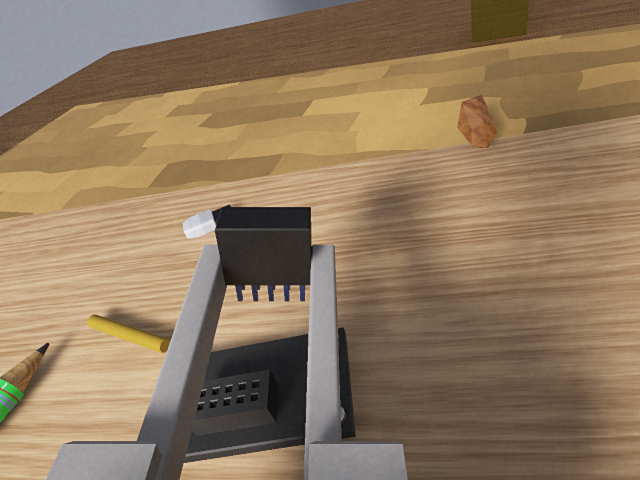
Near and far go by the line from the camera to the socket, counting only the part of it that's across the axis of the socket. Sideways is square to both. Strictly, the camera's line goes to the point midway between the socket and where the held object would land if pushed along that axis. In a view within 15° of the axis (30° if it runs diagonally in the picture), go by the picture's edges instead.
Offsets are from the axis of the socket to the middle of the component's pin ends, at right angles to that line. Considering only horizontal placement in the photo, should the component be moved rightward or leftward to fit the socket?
It should be moved leftward.

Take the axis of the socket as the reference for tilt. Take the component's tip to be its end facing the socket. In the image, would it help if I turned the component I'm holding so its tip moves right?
Yes

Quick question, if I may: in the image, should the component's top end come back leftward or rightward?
It should come back 13° leftward.

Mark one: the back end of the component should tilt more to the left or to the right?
left

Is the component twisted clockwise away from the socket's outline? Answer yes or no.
Yes

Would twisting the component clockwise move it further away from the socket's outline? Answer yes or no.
Yes
